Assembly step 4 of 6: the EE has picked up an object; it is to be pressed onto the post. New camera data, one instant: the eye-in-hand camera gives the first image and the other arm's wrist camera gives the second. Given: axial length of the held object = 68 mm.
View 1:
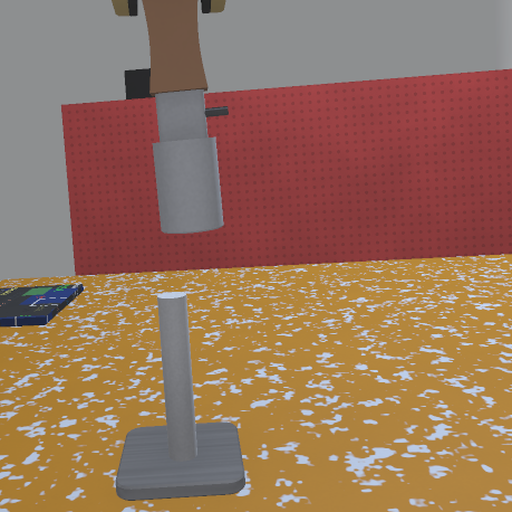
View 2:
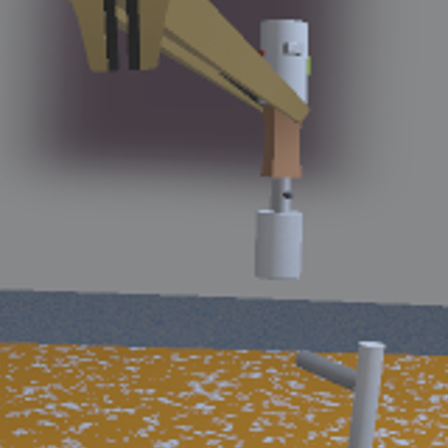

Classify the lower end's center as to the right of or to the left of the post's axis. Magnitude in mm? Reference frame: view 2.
left, 29 mm
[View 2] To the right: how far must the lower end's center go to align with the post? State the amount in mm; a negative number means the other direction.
29
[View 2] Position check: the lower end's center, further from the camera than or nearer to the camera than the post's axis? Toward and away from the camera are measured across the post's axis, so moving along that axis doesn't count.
nearer
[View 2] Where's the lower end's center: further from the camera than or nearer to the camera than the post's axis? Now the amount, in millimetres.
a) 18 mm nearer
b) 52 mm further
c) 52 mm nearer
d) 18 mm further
a
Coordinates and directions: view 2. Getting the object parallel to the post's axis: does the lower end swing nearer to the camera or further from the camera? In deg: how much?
further, 1°
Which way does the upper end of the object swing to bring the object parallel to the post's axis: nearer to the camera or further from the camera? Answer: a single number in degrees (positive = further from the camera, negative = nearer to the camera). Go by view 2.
-1
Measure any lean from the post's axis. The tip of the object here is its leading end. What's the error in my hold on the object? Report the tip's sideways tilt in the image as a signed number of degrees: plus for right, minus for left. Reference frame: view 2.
2°
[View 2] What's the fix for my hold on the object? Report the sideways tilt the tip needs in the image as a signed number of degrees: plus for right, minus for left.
-2°
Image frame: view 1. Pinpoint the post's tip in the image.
[171, 295]
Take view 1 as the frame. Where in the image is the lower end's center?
[192, 228]
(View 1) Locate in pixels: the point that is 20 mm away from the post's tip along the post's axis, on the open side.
[166, 217]
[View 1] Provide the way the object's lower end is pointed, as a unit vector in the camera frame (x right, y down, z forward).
[0.10, 0.99, 0.10]
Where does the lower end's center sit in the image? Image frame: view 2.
[277, 276]
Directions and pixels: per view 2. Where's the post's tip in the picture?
[372, 344]
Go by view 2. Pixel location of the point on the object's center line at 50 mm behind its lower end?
[283, 91]
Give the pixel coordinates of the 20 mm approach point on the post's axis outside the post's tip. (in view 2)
[378, 277]
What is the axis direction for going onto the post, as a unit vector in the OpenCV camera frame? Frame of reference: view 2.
[-0.04, 0.97, 0.22]
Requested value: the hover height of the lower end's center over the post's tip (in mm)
20 mm
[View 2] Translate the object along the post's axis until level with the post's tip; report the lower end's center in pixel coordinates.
[271, 349]
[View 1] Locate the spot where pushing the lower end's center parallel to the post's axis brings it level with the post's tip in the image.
[199, 328]
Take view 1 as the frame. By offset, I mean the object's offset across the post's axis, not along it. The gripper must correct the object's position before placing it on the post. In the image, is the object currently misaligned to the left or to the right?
To the right
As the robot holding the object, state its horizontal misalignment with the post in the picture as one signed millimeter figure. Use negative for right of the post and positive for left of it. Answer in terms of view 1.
-6 mm
